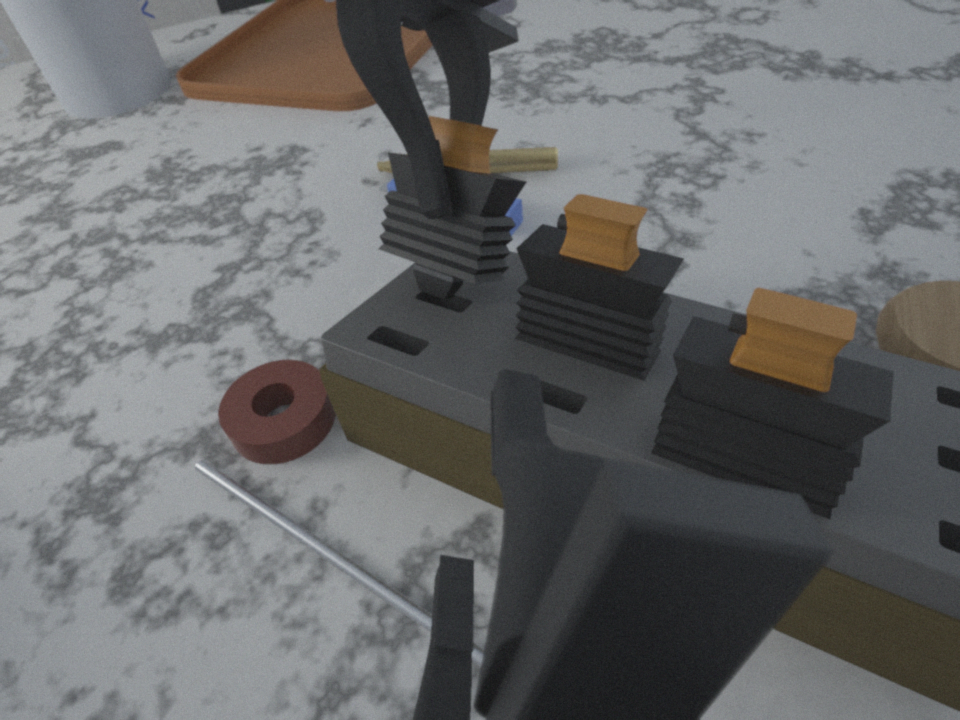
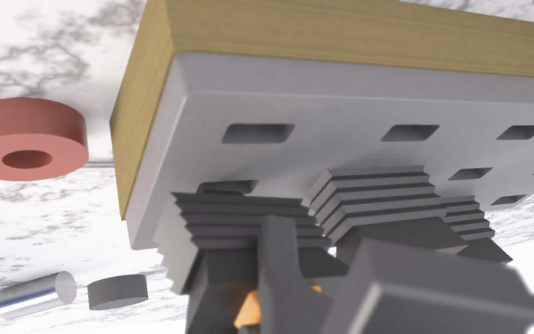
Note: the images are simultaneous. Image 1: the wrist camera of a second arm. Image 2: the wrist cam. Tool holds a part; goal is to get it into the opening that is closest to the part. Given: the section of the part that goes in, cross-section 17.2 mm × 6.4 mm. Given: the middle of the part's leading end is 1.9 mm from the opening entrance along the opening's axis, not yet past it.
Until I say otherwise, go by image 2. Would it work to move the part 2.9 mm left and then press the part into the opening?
No. That move goes the wrong way. Tilt the part's back end 9° left and 19° to the far side, pivoting on its tip. Twist it 8° counterclockwise, as seen from its back end. Move the part 2.9 mm right. Then guide it straight in.
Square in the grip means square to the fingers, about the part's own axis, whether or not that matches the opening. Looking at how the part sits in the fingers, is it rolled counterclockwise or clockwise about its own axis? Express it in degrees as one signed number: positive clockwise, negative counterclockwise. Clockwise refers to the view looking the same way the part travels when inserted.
8
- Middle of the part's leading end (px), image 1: (435, 293)
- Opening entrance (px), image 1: (443, 299)
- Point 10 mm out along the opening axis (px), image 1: (442, 274)
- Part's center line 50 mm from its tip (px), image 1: (460, 142)
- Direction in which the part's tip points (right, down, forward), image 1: [-0.18, 0.92, 0.35]
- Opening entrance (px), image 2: (227, 188)
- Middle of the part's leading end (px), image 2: (219, 195)
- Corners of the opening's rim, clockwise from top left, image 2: (200, 182), (260, 179), (251, 193), (192, 197)
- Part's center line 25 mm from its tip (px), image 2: (250, 254)
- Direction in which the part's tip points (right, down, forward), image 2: [-0.40, -0.58, 0.71]
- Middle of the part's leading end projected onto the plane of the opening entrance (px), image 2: (217, 190)
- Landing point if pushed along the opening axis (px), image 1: (435, 298)
